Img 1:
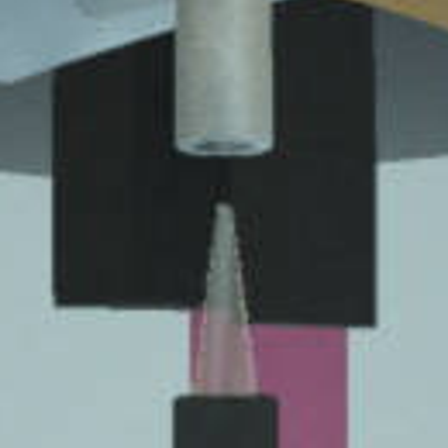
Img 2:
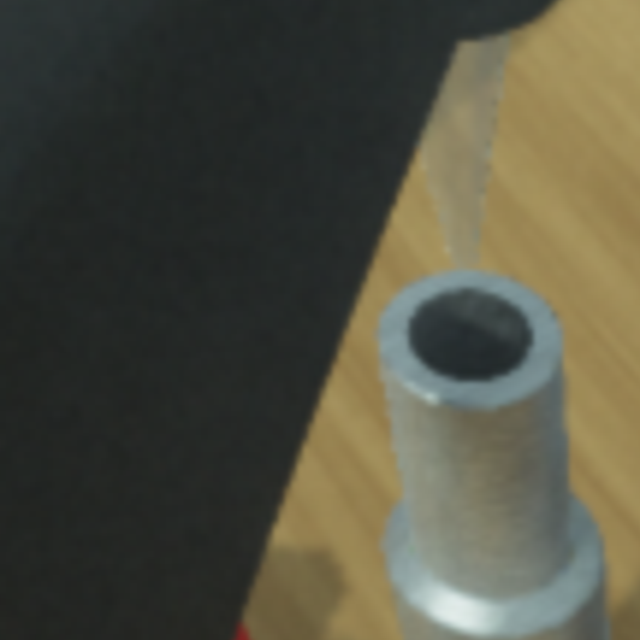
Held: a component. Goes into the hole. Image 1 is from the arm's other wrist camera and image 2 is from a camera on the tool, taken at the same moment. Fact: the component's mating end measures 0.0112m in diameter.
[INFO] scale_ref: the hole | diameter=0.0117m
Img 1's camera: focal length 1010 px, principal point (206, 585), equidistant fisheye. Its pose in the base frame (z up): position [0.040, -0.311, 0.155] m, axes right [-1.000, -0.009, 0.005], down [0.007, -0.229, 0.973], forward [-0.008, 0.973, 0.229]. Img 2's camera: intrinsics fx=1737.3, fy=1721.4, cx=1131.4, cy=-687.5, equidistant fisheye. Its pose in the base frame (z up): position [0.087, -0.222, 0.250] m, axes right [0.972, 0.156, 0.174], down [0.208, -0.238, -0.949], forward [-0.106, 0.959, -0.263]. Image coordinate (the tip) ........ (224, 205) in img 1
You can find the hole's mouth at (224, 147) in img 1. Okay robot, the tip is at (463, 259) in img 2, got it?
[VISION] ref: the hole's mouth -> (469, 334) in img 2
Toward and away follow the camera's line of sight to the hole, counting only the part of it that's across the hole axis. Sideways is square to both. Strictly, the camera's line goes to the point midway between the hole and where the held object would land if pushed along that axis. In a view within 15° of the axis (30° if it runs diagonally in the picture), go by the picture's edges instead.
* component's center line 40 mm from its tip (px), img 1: (225, 426)
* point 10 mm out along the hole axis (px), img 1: (224, 200)
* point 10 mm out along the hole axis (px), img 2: (463, 266)
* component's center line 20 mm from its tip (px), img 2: (452, 101)
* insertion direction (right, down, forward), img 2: [-0.17, 0.95, 0.26]
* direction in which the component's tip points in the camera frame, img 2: [-0.17, 0.95, 0.26]
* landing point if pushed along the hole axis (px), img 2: (470, 334)
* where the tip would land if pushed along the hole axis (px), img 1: (224, 147)
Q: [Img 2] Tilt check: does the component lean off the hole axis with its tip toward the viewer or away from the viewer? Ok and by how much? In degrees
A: 0 deg
